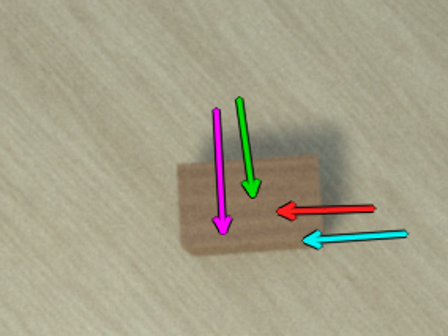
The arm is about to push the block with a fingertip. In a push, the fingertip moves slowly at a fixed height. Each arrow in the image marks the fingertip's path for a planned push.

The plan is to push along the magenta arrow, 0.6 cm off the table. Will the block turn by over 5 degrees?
Yes.
